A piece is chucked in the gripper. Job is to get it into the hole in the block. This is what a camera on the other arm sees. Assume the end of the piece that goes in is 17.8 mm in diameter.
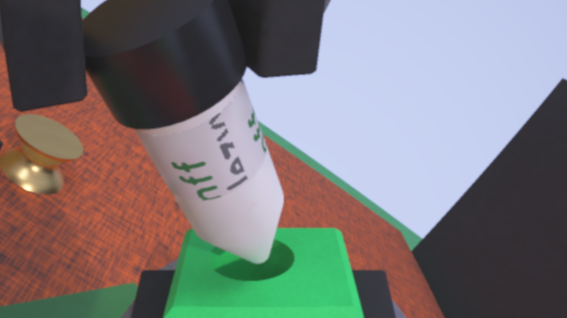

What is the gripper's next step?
Tilt the piece's rear end 15° right and 24° to the far side, pivoting on its tip. Move the piece 1.6 mm left and 3.4 mm to the far side. Then slide it straight in.
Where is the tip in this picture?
(259, 254)
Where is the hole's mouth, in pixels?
(251, 257)
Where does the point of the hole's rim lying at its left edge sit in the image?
(208, 257)
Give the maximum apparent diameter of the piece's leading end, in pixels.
21
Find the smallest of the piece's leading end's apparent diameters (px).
17
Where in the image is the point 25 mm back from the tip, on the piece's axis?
(220, 172)
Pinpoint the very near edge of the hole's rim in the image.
(251, 281)
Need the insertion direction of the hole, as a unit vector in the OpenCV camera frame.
[0.00, 0.86, 0.50]
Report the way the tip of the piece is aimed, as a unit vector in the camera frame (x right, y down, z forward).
[0.25, 0.57, 0.78]
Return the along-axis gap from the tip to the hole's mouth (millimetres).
2.6
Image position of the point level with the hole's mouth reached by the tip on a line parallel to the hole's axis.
(259, 265)
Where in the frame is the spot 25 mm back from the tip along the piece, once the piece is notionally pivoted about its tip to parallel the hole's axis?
(258, 138)
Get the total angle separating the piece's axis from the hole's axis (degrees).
28
